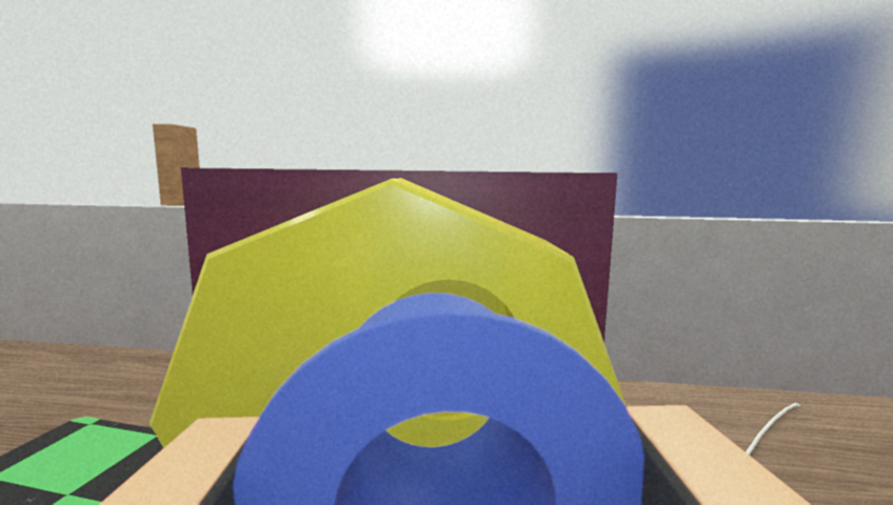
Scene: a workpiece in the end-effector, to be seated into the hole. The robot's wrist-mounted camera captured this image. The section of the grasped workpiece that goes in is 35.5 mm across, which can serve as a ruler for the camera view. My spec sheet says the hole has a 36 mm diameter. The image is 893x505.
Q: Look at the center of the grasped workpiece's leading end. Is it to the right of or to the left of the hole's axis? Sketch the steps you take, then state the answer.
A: Leading end at [433, 384], hole at [448, 352]
Gap along the axis ≈ 22.8 mm
Pushed straight in, it lands at [434, 339]
Its miss has a component of 13.1 px left
Scale that way ≈ 4.16 px/mm
Offset = 13.1 / 4.16 = 3.1 mm
Final answer: Left

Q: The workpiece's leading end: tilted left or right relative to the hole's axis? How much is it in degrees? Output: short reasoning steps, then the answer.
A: Leading end at [433, 384]
20 mm back along its center line: [440, 449]
If it were straight, that would be at [432, 451]
The difference has a component of 8.1 px right
At about 7.02 px/mm, that's 8.1 / 7.02 = 1.2 mm
Its tail end leans asin(1.2 / 20) = 3° that way, so its leading end points left
Final answer: Left, 3 degrees

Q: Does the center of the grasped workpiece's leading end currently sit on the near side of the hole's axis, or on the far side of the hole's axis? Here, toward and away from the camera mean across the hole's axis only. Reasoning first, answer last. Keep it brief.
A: Leading end at [433, 384], hole at [448, 352]
Gap along the axis ≈ 22.8 mm
Pushed straight in, it lands at [434, 339]
Its miss has a component of 12.7 px to the near side
Scale that way ≈ 3.94 px/mm
Offset = 12.7 / 3.94 = 3.2 mm
Final answer: Near side
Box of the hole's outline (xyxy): [374, 280, 522, 419]
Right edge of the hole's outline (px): [522, 350]
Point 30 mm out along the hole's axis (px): [451, 421]
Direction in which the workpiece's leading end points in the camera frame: [-0.08, -0.16, 0.98]
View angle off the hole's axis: 23 degrees
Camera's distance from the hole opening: 10.7 cm
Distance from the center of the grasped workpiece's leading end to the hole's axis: 4.5 mm
